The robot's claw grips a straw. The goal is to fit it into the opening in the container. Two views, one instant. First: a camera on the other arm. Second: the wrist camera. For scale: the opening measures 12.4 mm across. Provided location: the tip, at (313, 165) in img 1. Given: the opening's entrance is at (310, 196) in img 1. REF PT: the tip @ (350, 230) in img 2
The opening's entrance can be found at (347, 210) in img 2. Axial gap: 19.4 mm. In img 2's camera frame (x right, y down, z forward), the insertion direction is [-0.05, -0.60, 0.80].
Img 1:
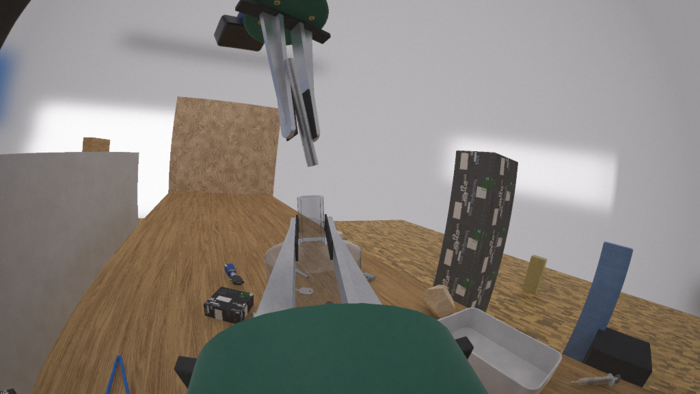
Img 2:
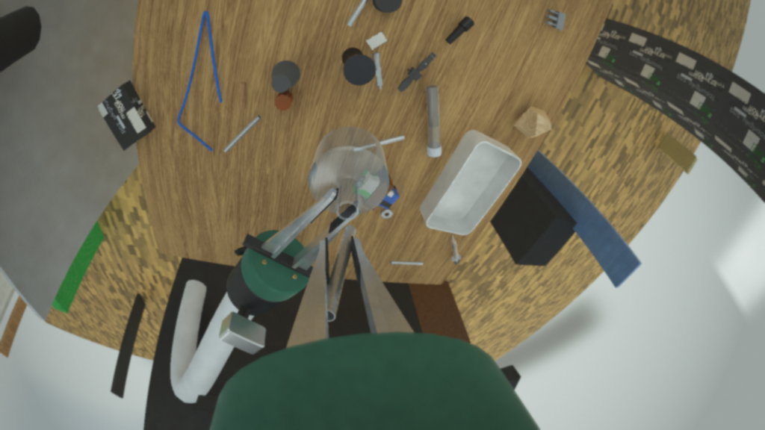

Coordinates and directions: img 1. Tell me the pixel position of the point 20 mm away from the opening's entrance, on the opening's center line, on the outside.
(309, 164)

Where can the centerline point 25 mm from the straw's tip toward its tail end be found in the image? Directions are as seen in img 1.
(303, 127)

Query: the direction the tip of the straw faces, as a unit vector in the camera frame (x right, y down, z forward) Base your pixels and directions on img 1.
[0.23, 0.97, 0.11]

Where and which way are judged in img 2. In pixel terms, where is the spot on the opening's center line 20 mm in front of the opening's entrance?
(346, 229)

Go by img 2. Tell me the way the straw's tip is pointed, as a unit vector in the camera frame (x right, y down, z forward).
[0.07, -0.45, 0.89]

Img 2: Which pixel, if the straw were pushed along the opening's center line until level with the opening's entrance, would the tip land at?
(350, 212)

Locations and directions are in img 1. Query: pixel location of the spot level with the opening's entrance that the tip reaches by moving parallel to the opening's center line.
(314, 196)

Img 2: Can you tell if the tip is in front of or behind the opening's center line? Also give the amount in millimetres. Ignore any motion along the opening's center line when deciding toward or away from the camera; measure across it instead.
0.8 mm behind

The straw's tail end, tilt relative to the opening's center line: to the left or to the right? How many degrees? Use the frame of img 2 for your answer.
8 degrees left

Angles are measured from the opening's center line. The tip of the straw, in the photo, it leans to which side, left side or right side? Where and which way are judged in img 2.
right

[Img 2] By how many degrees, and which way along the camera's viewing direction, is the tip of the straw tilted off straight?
10° away from the camera

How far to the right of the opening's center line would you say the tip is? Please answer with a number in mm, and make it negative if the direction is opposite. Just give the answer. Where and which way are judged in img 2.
2.3

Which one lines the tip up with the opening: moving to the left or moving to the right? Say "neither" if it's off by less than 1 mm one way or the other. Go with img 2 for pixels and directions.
left
